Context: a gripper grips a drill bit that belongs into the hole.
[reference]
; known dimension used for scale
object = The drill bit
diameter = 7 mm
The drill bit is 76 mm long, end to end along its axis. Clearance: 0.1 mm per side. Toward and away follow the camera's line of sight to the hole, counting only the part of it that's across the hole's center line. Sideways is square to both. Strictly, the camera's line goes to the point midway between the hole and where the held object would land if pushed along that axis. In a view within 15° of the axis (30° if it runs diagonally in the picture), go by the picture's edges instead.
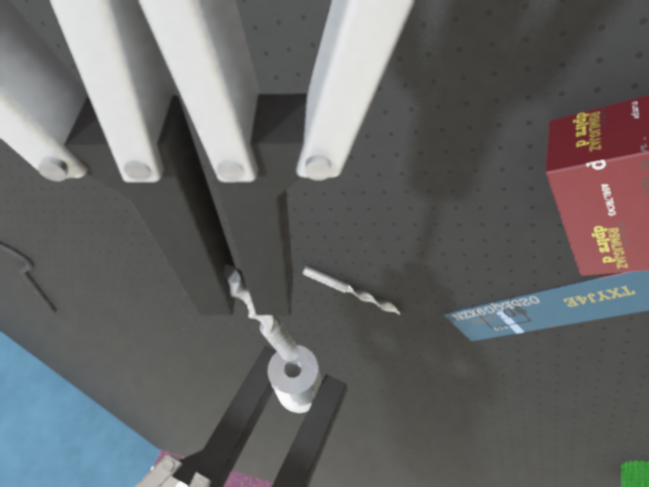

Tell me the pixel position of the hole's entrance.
x=292, y=369
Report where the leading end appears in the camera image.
x=290, y=352
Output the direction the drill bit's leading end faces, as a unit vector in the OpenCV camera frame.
[0.15, 0.46, 0.88]
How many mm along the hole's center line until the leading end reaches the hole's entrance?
8.7 mm
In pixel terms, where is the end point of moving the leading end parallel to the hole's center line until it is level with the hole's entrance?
x=293, y=360
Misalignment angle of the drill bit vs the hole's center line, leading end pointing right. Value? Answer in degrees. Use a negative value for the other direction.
+6
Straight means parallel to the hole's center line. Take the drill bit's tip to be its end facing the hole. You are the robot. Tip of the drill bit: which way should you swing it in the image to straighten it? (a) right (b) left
b
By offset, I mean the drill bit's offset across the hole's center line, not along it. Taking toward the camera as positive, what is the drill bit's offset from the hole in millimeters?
-3.3 mm
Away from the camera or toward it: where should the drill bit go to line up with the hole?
Toward it
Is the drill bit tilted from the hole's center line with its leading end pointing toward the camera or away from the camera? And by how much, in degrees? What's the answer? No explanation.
away, 3°
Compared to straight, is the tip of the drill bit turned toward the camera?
No
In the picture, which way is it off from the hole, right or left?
right
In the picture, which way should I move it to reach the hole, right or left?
left
